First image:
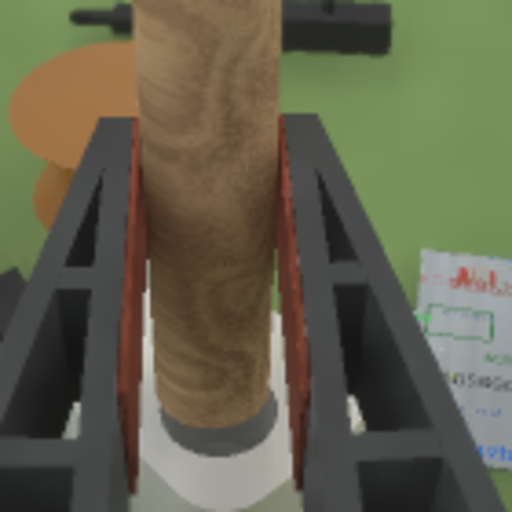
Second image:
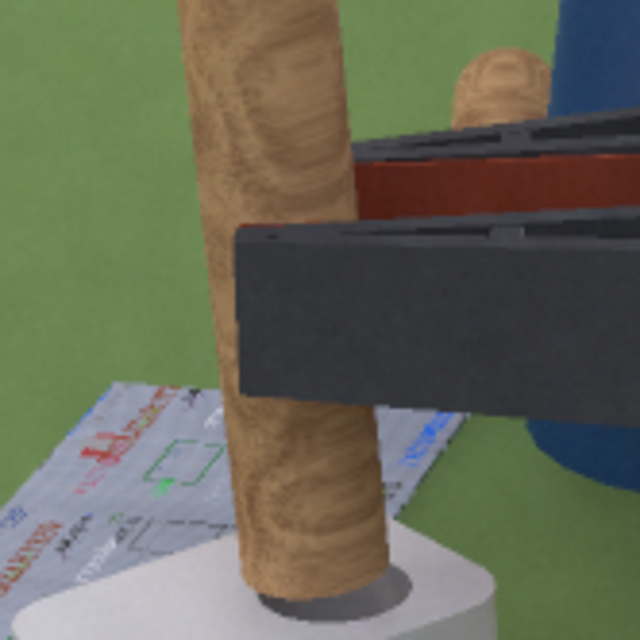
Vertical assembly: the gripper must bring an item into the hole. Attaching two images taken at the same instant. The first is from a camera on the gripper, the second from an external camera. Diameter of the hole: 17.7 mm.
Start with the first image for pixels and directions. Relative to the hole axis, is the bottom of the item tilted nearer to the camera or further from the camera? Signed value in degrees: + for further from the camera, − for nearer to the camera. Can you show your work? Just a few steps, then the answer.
If it were straight, the item would be seen about 39° from end-on
It's seen about 42° from end-on
Its top leans 42 - 39 = 3° further from the camera, so its bottom points nearer to the camera
Answer: -3

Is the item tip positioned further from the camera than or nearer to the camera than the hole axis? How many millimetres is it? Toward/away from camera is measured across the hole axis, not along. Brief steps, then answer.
The first image: bottom at (212, 385), hole at (219, 409)
The second image: bottom at (315, 566), hole at (334, 588)
Let g be the gap along the axis, d the offset away from the first image's camera, and s the offset to the right in the first image
s ≈ -0.9 mm
In the first image it looks 3.6 mm out along the axis: 0.61 g + 0.79 d = 3.6
In the second image it looks 2.6 mm out along the axis: 0.9 g + 0.04 d + 0.44 s = 2.6
Solving: g = 3.2 mm, d = 2.1 mm
Answer: 2.1 mm further

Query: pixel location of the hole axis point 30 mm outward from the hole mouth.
(216, 268)

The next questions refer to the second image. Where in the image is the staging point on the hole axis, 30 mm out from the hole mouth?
(326, 349)

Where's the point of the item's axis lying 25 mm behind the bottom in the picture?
(295, 366)

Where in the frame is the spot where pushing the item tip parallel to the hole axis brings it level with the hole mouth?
(316, 592)

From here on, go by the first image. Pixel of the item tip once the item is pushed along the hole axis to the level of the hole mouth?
(212, 399)
